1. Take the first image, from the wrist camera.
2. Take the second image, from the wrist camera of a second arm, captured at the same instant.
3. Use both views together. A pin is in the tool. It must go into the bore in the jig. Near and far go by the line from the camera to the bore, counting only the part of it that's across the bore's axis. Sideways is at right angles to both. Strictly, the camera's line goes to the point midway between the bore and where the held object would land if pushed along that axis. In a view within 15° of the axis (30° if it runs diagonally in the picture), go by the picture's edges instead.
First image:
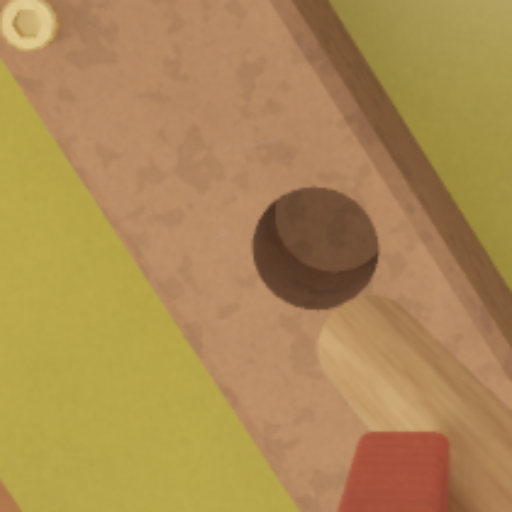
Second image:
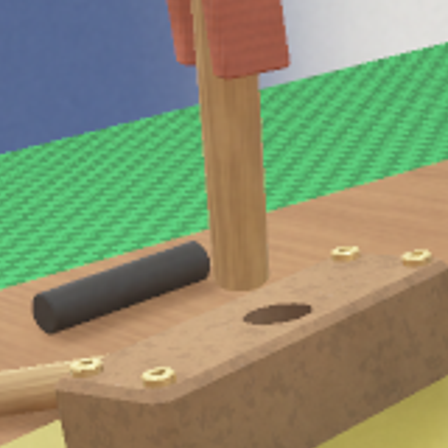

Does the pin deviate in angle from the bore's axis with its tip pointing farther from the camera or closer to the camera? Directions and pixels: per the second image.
Farther

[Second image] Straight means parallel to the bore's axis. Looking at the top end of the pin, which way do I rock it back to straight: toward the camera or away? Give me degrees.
Away from the camera, 20°

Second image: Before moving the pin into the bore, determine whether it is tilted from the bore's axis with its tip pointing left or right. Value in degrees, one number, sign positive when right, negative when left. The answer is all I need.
-4

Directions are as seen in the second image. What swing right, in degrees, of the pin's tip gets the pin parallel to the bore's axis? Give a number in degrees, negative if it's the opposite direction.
+4

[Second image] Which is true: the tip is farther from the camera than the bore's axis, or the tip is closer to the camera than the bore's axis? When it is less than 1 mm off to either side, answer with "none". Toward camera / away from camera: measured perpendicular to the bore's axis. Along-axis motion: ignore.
Closer

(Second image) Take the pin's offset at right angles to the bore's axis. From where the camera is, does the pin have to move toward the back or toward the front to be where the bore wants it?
back

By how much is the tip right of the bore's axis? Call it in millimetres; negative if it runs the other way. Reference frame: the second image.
-5.6
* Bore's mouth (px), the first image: (315, 248)
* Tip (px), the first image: (367, 344)
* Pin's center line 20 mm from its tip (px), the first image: (424, 405)
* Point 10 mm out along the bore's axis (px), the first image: (303, 272)
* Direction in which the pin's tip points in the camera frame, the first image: [-0.35, -0.17, 0.92]
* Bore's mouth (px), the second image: (277, 313)
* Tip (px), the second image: (241, 275)
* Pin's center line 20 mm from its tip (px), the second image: (235, 181)
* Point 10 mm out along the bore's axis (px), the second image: (269, 262)
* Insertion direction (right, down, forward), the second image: [0.15, 0.94, 0.32]
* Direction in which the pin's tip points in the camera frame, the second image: [0.05, 0.78, 0.62]
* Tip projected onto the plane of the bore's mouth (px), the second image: (249, 330)
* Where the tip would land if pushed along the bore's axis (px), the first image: (377, 317)
